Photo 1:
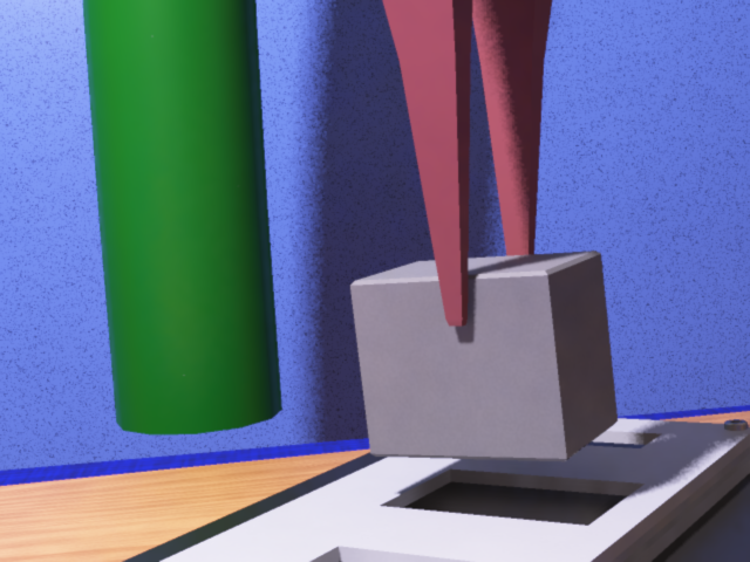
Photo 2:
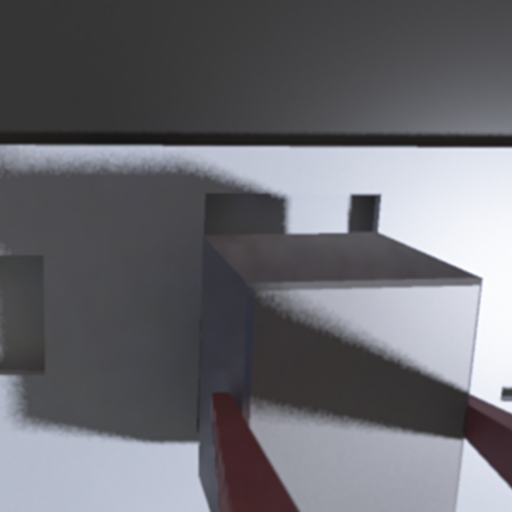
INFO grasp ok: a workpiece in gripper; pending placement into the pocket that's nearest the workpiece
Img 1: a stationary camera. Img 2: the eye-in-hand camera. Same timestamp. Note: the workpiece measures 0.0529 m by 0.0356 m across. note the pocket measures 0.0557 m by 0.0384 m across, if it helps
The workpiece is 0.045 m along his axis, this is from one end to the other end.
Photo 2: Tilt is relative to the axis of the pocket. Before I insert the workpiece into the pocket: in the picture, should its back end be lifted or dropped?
Lifted

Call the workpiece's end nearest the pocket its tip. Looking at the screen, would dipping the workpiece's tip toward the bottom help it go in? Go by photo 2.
Yes

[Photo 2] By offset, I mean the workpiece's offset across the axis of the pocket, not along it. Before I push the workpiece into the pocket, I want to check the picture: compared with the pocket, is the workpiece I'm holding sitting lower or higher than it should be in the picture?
lower

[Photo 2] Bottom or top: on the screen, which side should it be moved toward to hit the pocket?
top

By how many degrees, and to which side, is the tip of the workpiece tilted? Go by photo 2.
2° to the left

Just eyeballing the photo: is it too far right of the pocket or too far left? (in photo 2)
It's too far left.

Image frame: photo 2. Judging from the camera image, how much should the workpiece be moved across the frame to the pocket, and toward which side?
3 mm toward the right
